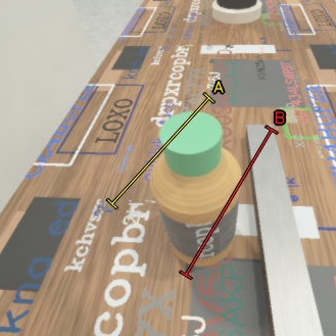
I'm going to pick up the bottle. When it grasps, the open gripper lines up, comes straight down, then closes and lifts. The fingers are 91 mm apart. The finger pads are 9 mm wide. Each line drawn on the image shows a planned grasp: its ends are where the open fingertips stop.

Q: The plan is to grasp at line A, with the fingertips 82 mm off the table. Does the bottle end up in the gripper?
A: No
